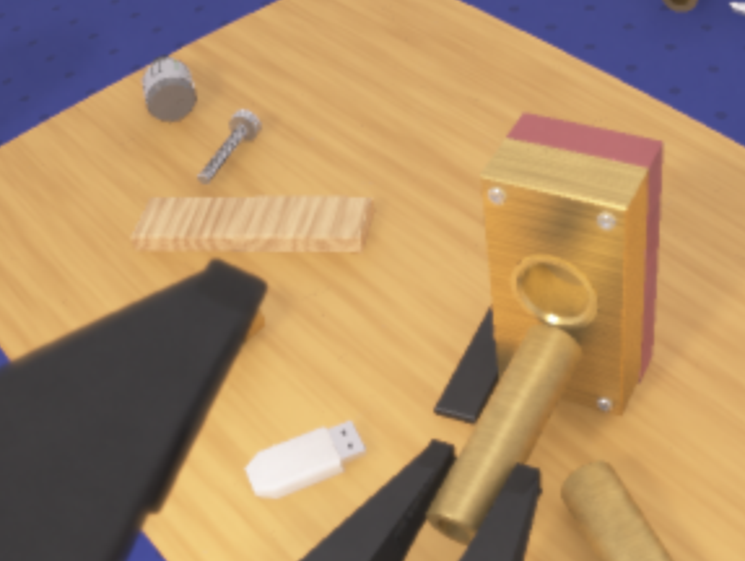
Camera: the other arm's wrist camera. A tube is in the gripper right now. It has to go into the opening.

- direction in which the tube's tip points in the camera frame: [0.44, -0.80, 0.42]
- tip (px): (554, 343)
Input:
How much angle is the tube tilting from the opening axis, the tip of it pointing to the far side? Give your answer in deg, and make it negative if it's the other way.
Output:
-10
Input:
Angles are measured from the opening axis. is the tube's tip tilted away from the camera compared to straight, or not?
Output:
no
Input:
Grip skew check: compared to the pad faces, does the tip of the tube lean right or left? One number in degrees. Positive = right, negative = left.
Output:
4
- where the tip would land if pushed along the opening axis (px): (558, 336)
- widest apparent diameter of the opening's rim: 73 px
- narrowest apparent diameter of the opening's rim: 48 px
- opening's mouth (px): (553, 294)
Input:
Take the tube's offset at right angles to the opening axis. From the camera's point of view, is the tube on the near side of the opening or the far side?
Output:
The far side.
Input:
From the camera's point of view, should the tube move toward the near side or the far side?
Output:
Toward the near side.
